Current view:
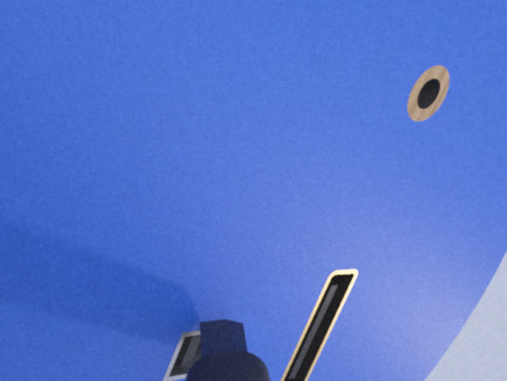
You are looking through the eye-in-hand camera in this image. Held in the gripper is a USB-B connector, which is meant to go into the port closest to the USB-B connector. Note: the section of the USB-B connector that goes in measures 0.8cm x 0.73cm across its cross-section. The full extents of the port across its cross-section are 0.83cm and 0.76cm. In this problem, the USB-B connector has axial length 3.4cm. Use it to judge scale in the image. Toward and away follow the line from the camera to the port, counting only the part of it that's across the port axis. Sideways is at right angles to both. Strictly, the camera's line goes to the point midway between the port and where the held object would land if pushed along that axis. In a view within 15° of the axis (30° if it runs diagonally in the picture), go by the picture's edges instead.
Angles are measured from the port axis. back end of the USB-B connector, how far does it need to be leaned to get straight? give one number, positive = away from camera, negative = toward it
+26.5°

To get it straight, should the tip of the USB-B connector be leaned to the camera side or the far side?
Lean it 26.5° to the camera side.

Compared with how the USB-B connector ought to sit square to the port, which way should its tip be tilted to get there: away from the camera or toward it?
Toward it

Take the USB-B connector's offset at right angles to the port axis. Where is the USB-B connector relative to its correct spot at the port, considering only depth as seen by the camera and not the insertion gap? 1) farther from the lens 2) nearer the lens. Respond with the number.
2

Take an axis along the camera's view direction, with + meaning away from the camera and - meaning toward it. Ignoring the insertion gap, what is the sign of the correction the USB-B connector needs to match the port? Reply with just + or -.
+

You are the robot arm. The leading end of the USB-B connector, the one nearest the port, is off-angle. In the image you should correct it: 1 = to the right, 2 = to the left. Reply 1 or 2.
2

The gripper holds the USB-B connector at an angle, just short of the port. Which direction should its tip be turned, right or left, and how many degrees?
Left, 20.7 degrees

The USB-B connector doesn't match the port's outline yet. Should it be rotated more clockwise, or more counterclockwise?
It should be rotated more clockwise.

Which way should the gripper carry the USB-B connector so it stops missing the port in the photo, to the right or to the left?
It should carry it to the left.

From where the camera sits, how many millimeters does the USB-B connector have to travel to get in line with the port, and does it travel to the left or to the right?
5 mm, to the left
